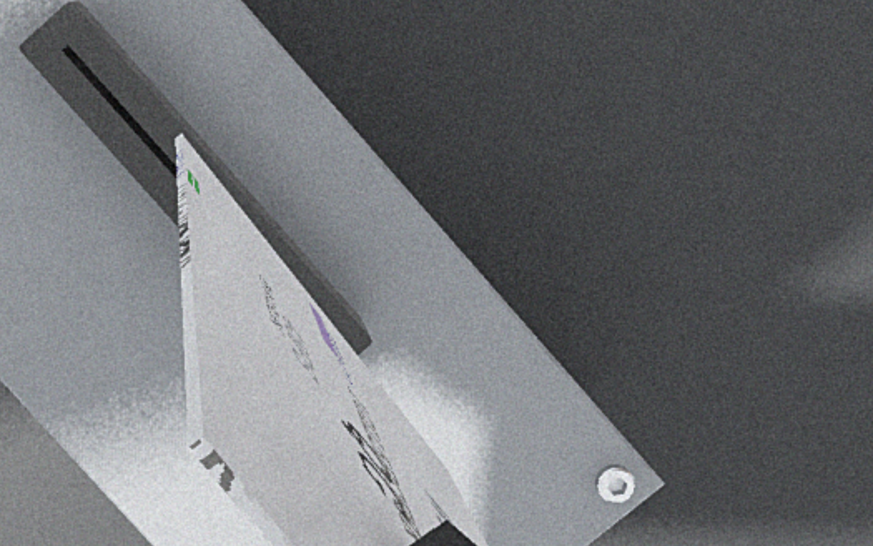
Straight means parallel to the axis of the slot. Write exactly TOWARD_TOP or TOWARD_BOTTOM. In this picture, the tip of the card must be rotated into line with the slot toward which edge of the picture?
TOWARD_BOTTOM
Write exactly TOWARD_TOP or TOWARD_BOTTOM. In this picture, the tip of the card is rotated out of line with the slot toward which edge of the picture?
TOWARD_TOP
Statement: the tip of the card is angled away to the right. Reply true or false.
false
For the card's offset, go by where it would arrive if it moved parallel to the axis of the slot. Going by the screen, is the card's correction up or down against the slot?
The correction is up on the screen.
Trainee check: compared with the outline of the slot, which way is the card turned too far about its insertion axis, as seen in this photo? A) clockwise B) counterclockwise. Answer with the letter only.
A
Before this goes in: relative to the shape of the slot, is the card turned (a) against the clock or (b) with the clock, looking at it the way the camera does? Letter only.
b
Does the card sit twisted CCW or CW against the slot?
It sits twisted 4° CW.
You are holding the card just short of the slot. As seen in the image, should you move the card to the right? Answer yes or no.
No
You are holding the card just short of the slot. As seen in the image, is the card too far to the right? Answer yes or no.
Yes
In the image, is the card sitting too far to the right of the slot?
Yes
